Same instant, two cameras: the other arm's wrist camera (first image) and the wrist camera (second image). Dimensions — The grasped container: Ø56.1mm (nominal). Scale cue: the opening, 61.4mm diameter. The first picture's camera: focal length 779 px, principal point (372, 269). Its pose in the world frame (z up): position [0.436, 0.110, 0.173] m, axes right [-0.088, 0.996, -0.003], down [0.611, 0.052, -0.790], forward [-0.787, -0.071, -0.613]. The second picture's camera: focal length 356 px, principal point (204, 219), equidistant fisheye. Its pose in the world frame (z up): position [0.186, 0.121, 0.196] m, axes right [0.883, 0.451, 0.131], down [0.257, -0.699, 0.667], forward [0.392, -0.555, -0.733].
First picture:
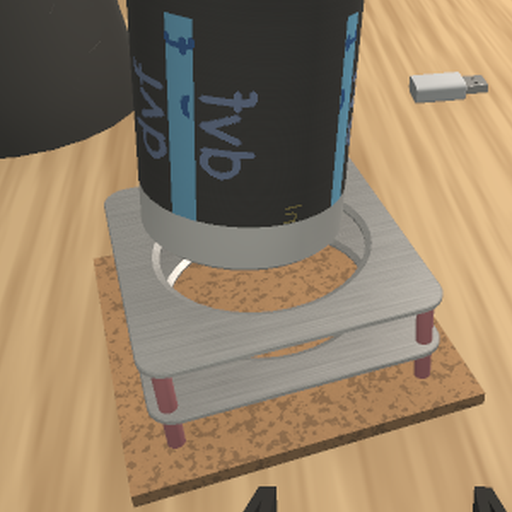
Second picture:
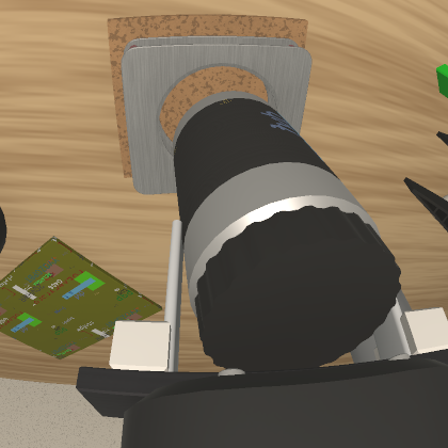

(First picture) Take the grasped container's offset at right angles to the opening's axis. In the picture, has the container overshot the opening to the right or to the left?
It has overshot to the left.

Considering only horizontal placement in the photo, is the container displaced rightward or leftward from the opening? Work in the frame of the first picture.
It's displaced leftward.

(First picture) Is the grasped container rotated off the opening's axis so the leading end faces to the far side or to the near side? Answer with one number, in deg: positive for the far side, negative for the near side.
-2

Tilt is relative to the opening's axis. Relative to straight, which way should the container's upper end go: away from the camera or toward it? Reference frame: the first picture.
Its upper end should go toward the camera.

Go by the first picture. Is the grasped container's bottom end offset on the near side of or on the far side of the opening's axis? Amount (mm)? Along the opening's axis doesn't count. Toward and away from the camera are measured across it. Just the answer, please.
4.0 mm to the near side

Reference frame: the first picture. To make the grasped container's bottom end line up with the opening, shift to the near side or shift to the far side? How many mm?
4.0 mm to the far side

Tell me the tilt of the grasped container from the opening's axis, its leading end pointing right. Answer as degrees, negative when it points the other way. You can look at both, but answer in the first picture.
-7
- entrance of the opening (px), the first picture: (263, 243)
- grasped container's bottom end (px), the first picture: (243, 218)
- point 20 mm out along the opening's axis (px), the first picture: (256, 186)
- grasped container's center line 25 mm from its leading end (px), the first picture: (244, 138)
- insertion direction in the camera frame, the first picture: [0.00, 0.79, 0.61]
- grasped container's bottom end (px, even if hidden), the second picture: (229, 145)
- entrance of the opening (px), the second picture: (220, 124)
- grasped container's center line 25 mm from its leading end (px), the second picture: (240, 168)
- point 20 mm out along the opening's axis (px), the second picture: (227, 143)
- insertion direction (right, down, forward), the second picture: [-0.13, -0.67, 0.73]
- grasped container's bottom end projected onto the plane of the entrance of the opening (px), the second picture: (225, 133)
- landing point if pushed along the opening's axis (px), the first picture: (247, 253)
